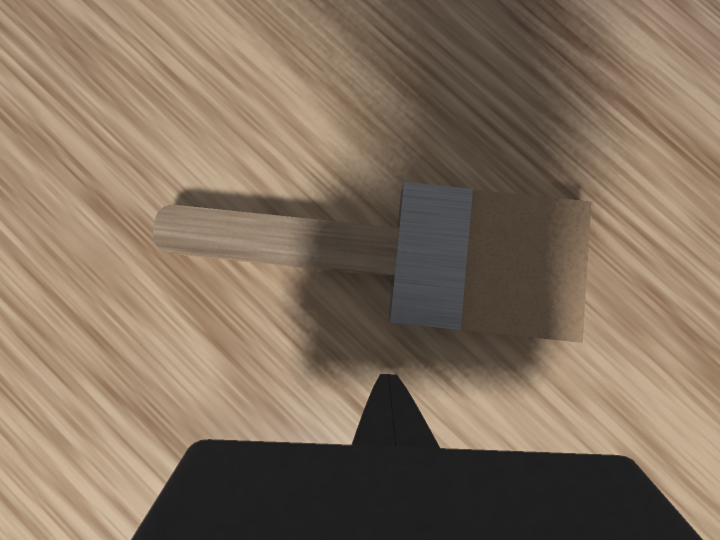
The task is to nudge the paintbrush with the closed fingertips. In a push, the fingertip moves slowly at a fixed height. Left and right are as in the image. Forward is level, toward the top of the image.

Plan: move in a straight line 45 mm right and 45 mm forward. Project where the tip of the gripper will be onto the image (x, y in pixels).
(503, 261)

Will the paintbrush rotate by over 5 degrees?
Yes.
